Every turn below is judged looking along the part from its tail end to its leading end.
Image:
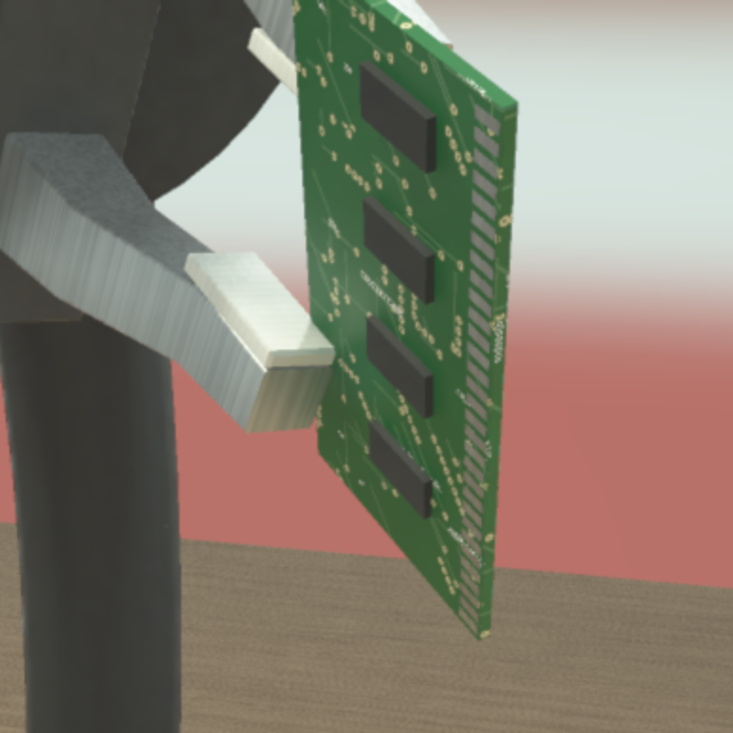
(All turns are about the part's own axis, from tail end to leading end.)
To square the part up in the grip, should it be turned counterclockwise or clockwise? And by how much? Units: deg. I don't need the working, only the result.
22° counterclockwise
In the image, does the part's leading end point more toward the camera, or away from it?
toward
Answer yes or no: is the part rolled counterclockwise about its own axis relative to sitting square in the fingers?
no
